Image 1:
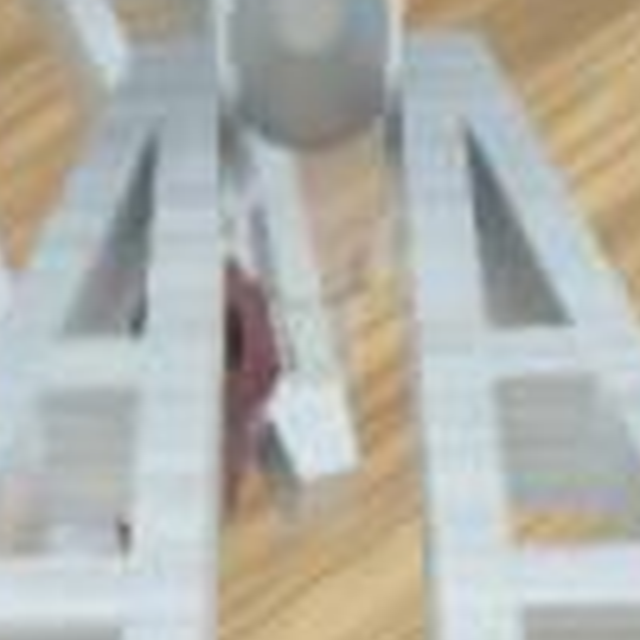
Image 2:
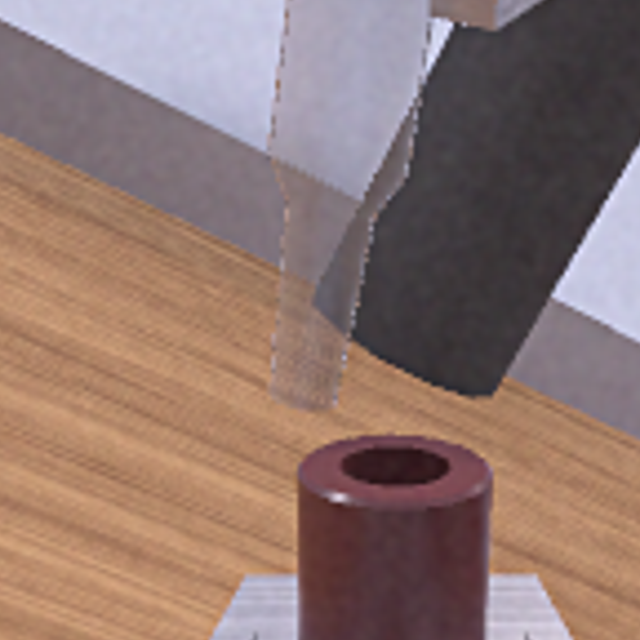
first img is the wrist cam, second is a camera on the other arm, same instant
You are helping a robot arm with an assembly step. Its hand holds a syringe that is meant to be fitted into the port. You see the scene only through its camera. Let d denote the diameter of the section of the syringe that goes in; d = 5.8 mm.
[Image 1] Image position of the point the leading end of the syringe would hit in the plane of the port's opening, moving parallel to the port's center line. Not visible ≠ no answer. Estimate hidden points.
x=308, y=373
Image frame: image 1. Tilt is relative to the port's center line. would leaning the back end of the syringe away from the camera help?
yes
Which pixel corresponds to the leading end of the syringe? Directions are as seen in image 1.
x=315, y=355
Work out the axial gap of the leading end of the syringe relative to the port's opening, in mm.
3 mm
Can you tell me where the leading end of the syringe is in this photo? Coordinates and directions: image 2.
x=302, y=397
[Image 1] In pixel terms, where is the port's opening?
x=187, y=333
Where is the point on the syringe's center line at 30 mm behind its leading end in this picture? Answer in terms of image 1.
x=310, y=116
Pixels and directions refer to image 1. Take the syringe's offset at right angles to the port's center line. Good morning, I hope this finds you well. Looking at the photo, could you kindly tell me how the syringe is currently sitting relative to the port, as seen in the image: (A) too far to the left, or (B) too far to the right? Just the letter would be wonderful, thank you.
B
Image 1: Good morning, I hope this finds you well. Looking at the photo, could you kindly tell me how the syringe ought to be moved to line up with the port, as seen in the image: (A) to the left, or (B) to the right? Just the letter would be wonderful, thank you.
A
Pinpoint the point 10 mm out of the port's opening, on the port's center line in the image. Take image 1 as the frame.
x=204, y=264
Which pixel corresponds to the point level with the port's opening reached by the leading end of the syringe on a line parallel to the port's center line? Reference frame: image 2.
x=303, y=437
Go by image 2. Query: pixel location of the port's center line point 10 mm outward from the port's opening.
x=397, y=319
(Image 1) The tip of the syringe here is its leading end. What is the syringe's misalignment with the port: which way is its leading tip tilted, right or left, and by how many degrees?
Right, 9 degrees
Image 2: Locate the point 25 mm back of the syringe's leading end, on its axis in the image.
x=358, y=22
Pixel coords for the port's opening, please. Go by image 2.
x=395, y=465
